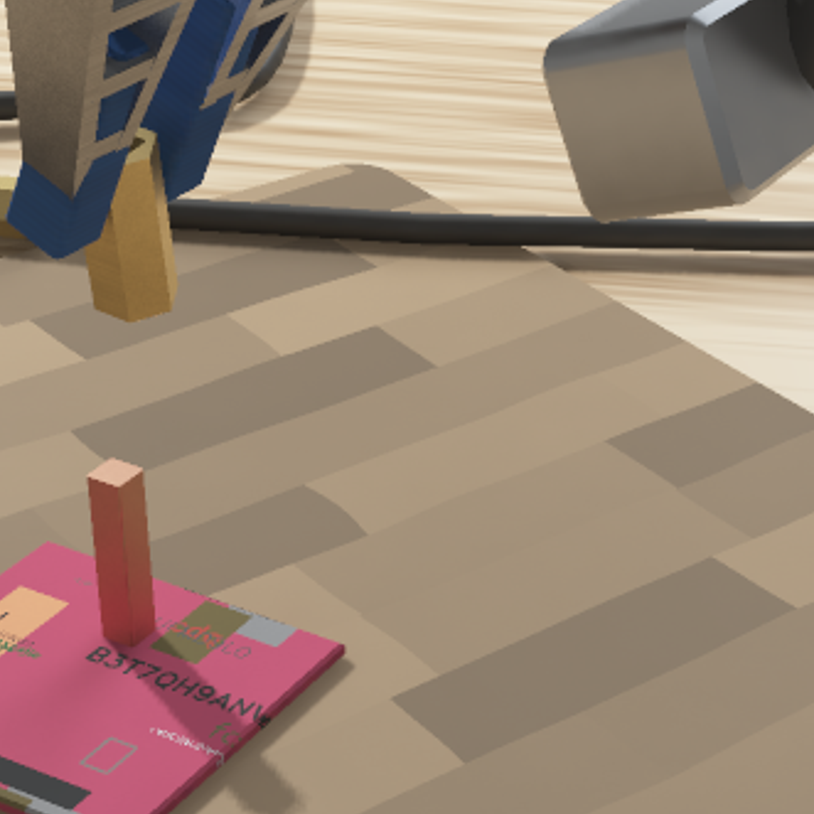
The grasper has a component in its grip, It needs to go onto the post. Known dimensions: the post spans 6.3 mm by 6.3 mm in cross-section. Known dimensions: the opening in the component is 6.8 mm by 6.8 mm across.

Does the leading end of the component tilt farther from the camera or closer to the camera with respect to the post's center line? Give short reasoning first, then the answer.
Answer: If it were straight, the component would be seen about 63° from end-on
It's seen about 55° from end-on
Its back end leans 63 - 55 = 8° closer to the camera, so its leading end points farther from the camera
Answer: Farther
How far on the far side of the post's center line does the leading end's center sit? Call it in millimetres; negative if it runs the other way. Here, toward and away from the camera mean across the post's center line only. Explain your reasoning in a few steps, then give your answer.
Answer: Leading end at [136, 298], post at [115, 472]
Gap along the axis ≈ 31.4 mm
Pushed straight on, it lands at [151, 480]
Its miss has a component of 10.5 px closer to the camera
Scale that way ≈ 3.32 px/mm
Offset = 10.5 / 3.32 = 3.2 mm
Answer: -3.2
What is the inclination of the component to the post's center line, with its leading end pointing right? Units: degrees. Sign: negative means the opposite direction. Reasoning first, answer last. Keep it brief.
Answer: Leading end at [136, 298]
10 mm back along its center line: [128, 242]
If it were straight, that would be at [132, 236]
The difference has a component of 4.4 px left
At about 7.07 px/mm, that's 4.4 / 7.07 = 0.6 mm
Its back end leans asin(0.6 / 10) = 3° that way, so its leading end points right
Answer: 3
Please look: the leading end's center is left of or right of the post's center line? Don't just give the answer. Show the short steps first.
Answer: Leading end at [136, 298], post at [115, 472]
Gap along the axis ≈ 31.4 mm
Pushed straight on, it lands at [151, 480]
Its miss has a component of 35.6 px right
Scale that way ≈ 6.61 px/mm
Offset = 35.6 / 6.61 = 5.4 mm
Answer: Right
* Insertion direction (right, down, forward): [-0.06, 0.83, 0.55]
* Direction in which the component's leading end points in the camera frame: [-0.03, 0.73, 0.68]
